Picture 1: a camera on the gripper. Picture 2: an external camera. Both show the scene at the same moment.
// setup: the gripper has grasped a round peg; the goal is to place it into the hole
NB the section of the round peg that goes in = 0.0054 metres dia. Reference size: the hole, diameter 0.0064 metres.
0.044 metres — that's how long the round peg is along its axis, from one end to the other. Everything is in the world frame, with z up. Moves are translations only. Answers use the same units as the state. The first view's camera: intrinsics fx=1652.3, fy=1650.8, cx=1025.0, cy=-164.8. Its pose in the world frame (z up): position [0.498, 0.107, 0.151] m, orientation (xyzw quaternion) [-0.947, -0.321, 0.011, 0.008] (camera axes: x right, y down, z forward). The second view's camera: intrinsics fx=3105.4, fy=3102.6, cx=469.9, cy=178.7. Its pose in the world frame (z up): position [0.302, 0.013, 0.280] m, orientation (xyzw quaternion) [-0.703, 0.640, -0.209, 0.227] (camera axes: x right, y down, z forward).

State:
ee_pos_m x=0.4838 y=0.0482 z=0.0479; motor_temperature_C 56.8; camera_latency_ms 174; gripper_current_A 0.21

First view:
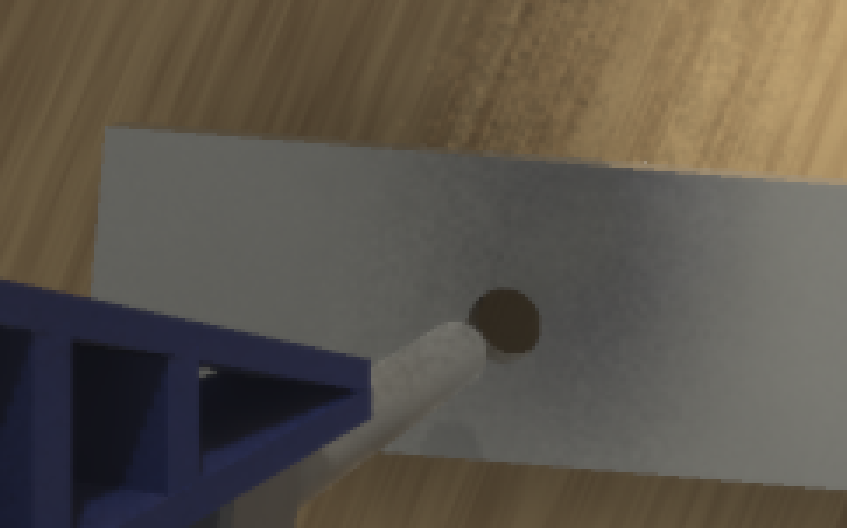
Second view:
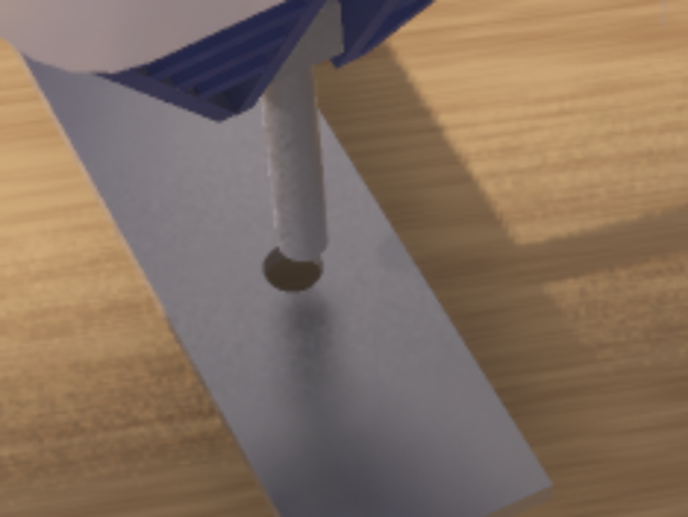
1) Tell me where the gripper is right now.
x=0.4838 y=0.0482 z=0.0479

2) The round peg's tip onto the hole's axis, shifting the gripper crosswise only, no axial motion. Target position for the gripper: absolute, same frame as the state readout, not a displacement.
x=0.4849 y=0.0497 z=0.0479
